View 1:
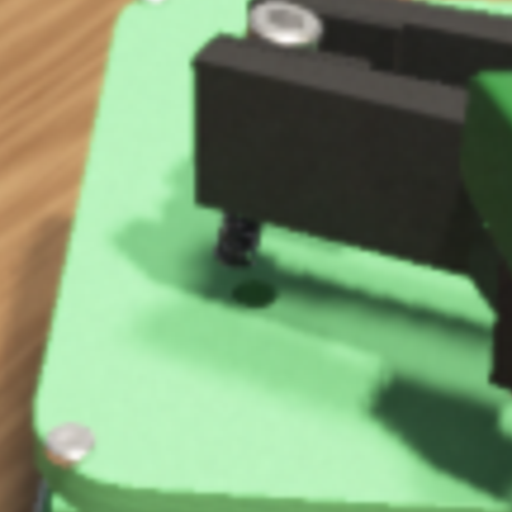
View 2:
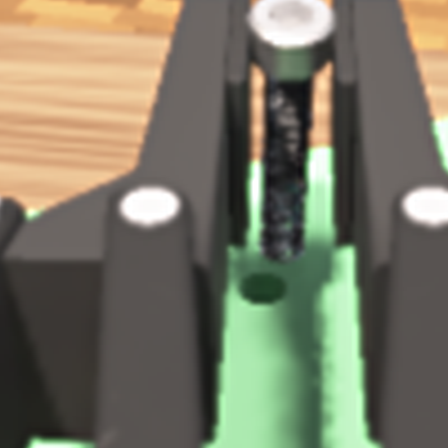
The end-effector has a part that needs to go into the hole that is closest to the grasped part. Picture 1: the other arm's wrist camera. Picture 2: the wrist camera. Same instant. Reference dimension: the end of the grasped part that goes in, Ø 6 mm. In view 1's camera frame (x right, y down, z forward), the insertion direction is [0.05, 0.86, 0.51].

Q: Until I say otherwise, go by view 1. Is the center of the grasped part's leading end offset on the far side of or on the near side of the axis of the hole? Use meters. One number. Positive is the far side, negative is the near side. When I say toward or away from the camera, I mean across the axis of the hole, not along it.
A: 0.0038
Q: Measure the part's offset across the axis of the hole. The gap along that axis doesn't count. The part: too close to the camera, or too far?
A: Too far
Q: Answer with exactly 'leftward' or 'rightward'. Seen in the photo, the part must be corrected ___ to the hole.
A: rightward
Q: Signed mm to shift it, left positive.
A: -3.0 mm
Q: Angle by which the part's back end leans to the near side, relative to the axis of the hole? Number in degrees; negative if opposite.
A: 1
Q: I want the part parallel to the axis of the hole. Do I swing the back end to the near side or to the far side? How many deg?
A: far side, 1°
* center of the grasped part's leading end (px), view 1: (234, 257)
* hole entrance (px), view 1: (255, 294)
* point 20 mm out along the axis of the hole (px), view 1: (262, 167)
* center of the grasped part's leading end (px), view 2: (281, 247)
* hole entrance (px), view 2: (262, 288)
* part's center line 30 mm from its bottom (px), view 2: (290, 62)
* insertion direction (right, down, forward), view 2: [0.00, 0.88, 0.47]
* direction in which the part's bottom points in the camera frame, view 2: [-0.04, 0.81, 0.59]
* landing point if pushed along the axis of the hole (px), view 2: (281, 267)
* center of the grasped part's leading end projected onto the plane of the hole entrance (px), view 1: (233, 276)
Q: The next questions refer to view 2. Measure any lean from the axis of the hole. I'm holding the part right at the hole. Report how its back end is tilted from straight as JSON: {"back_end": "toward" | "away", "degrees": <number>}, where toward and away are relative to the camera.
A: {"back_end": "toward", "degrees": 8}
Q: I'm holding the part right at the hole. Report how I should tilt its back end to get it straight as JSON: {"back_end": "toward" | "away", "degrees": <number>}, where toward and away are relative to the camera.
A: {"back_end": "away", "degrees": 8}
